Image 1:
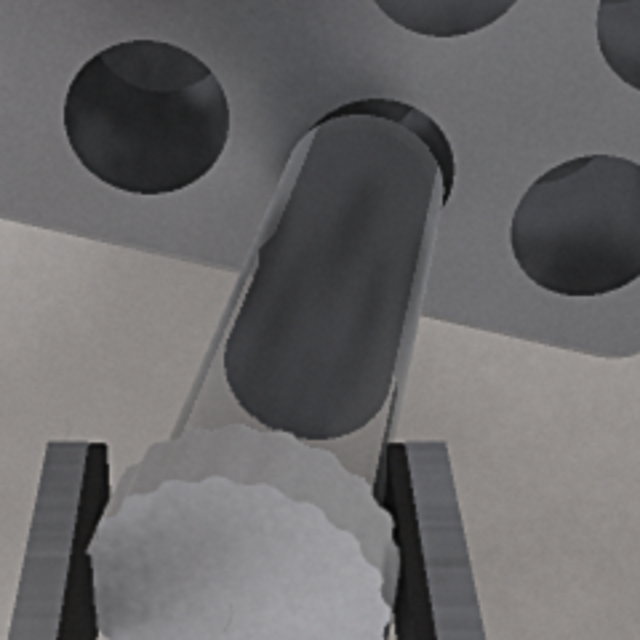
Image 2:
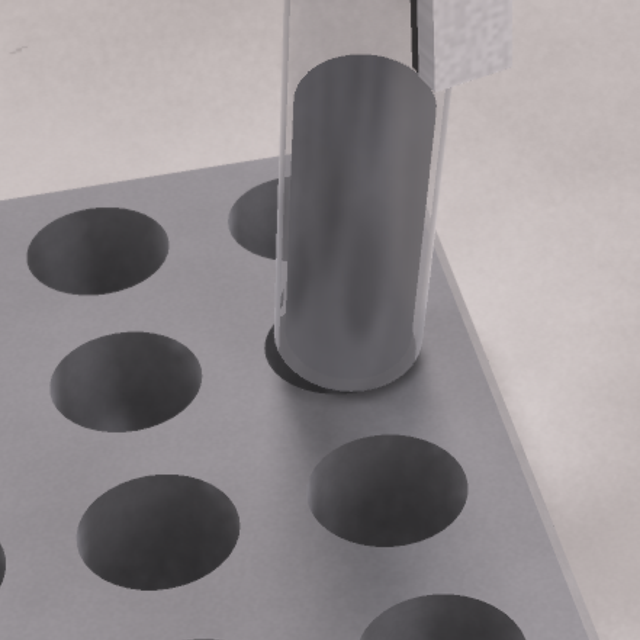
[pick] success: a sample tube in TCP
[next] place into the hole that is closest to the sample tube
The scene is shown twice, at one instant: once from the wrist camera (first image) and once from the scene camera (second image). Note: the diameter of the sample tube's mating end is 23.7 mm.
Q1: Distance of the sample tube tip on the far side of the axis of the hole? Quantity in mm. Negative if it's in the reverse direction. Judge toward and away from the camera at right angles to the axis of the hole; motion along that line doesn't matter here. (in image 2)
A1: -1

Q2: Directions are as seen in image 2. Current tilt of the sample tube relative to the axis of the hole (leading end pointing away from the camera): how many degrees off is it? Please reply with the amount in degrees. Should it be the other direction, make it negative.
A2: 11

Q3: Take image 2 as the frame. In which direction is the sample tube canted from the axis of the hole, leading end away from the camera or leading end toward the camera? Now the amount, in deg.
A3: away, 11°

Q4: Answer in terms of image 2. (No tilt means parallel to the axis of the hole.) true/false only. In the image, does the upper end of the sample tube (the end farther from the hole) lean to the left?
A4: false

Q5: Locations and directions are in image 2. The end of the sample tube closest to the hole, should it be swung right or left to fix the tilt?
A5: It should be swung right.
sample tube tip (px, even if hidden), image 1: (363, 186)
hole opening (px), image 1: (373, 174)
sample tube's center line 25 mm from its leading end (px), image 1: (339, 266)
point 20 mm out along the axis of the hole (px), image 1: (384, 237)
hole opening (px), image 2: (339, 344)
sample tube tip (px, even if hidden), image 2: (348, 336)
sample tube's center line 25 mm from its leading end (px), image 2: (355, 230)
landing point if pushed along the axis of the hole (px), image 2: (348, 347)
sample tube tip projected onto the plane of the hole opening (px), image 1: (362, 180)

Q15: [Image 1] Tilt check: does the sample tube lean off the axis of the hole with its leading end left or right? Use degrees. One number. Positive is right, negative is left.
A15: 11

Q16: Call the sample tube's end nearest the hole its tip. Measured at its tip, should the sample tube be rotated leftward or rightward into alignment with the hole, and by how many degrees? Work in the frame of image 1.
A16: Leftward, 11°
